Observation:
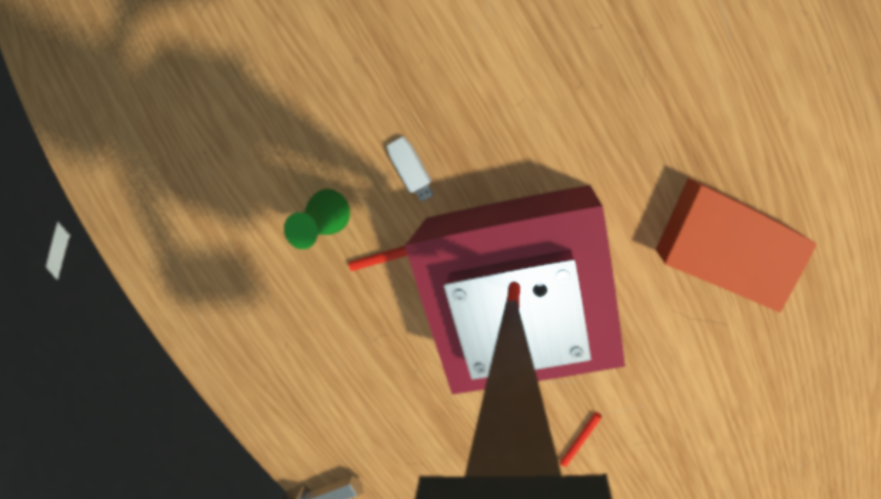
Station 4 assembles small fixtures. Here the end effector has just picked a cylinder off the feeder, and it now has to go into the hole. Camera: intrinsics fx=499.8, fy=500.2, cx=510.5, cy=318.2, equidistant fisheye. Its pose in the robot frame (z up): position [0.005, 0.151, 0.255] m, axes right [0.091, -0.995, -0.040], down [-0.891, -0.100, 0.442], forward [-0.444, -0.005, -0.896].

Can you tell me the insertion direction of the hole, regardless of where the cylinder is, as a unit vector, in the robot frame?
[0.00, 0.00, -1.00]
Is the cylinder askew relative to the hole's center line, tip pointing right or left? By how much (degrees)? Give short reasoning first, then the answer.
Tip at (514, 287)
10 mm back along its center line: (513, 295)
If it were straight, that would be at (513, 296)
The difference has a component of 0.1 px right
At about 2.52 px/mm, that's 0.1 / 2.52 = 0.0 mm
Its rear end leans asin(0.0 / 10) = 0° that way
=> 0 degrees
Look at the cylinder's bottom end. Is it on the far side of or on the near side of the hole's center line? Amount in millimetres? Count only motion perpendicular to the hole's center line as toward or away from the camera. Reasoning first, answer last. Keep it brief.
Tip at (514, 287), hole at (540, 290)
Gap along the axis ≈ 0.4 mm
Pushed straight in, it lands at (514, 286)
Its miss has a component of 2.5 px to the near side
Scale that way ≈ 2.22 px/mm
Offset = 2.5 / 2.22 = 1.1 mm
=> 1.1 mm to the near side
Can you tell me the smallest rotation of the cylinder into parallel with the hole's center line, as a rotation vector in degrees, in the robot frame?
[0, -4, 0]
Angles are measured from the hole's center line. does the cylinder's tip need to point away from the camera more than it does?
no
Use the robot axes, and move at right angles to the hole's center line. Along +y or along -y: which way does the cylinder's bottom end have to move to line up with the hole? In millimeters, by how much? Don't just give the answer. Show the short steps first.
Move right ≈ 10.7 mm, along [0.08, -1.00, 0.00]
Move to the far side ≈ 1.1 mm, along [-1.00, -0.08, 0.00]
y: 10.7 × -1.0 + 1.1 × -0.08 = -10.8 mm
=> 10.8 mm -y
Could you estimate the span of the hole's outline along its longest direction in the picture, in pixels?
15
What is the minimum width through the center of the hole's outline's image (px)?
13
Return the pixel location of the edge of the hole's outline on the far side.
(539, 296)
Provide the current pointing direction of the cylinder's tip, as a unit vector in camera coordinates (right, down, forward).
[0.04, -0.37, 0.93]
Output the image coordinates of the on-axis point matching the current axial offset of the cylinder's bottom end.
(540, 290)
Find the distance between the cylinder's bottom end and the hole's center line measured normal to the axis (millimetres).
10.7
